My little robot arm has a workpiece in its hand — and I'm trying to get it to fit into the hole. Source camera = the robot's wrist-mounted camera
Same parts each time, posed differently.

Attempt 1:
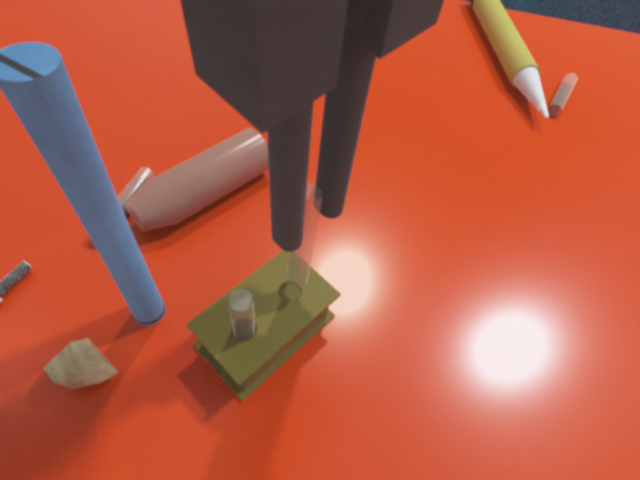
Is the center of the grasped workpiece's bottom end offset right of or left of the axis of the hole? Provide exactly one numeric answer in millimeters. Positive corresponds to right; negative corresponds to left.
2
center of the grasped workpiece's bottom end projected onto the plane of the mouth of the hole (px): x=295, y=292

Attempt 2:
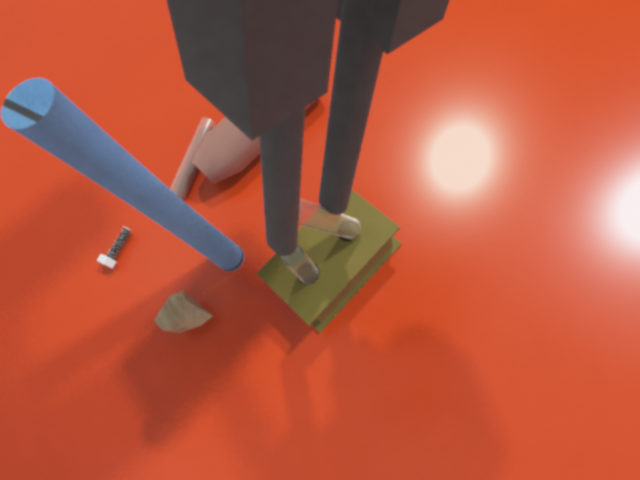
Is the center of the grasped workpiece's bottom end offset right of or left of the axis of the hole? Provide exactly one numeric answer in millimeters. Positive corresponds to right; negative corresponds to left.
2
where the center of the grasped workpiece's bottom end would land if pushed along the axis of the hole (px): x=353, y=231

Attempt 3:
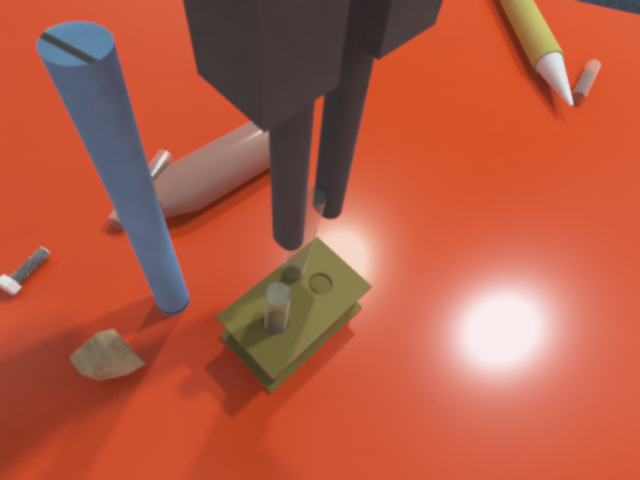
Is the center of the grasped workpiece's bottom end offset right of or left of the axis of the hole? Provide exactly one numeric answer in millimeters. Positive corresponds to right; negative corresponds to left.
-11
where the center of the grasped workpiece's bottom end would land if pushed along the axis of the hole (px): x=293, y=272

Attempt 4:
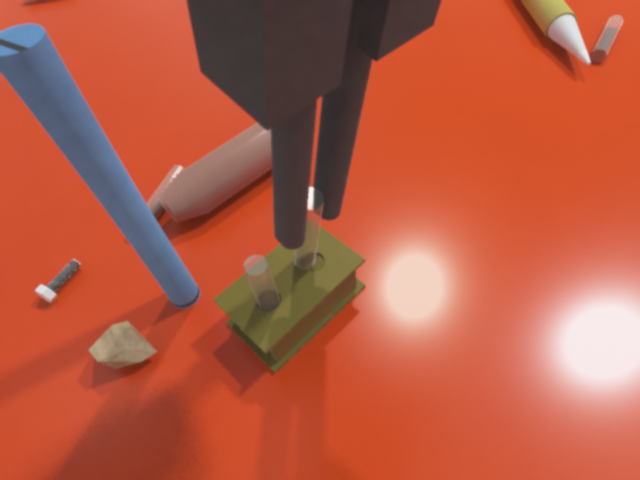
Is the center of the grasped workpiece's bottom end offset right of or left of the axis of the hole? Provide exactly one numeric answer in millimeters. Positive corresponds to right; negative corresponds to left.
-3
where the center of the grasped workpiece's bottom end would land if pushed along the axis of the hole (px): x=304, y=262

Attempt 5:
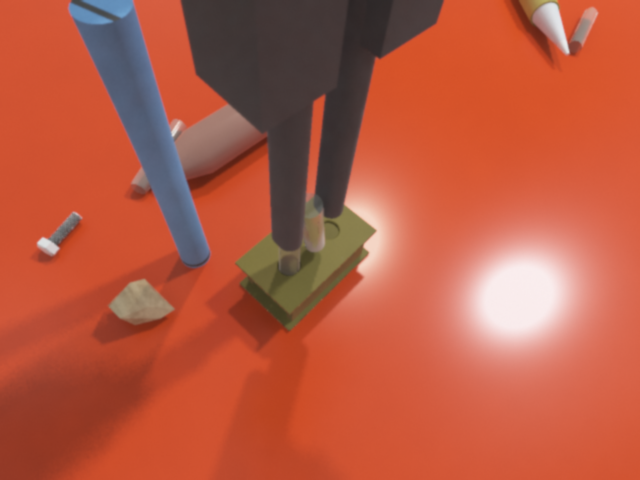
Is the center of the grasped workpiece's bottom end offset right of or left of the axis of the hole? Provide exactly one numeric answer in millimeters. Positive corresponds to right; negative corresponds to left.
-5
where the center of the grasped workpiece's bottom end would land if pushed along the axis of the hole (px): x=314, y=248

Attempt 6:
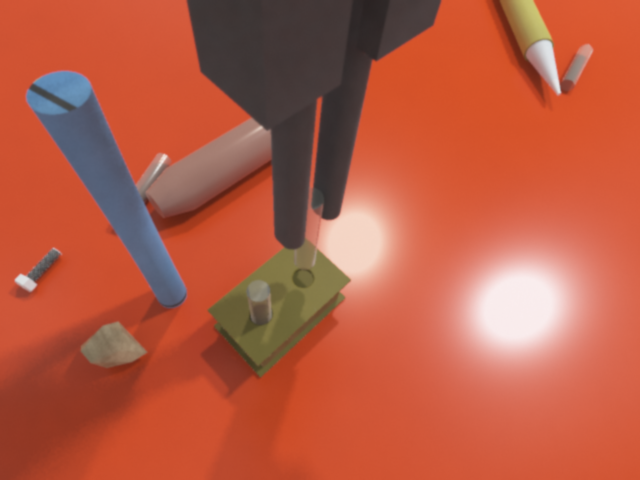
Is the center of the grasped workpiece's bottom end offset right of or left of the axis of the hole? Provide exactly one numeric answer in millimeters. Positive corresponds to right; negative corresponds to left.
0
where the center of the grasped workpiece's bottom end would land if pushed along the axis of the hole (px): x=302, y=277

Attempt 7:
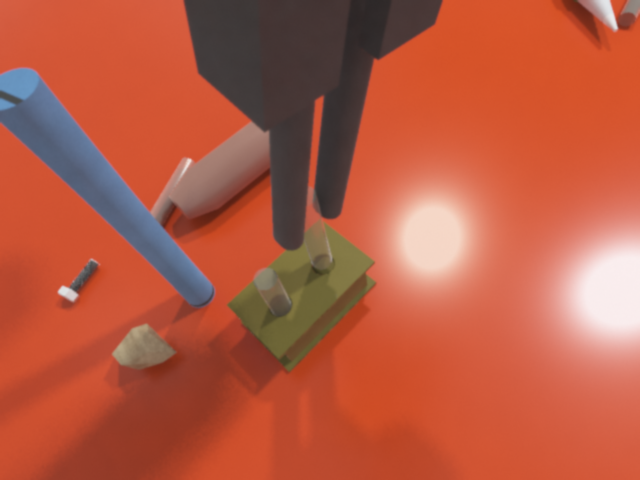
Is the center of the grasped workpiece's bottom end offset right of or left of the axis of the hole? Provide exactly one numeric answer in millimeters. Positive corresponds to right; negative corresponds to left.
0
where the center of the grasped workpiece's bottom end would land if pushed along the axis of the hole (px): x=322, y=264

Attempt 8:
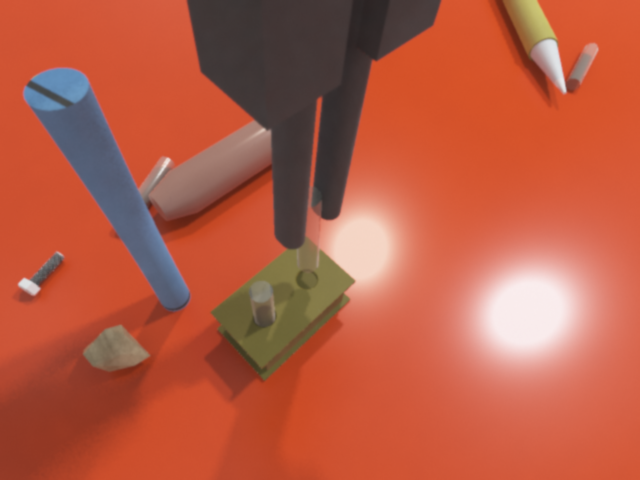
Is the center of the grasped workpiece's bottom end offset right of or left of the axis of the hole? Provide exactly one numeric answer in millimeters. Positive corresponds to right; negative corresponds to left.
0
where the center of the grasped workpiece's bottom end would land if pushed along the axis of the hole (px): x=306, y=279
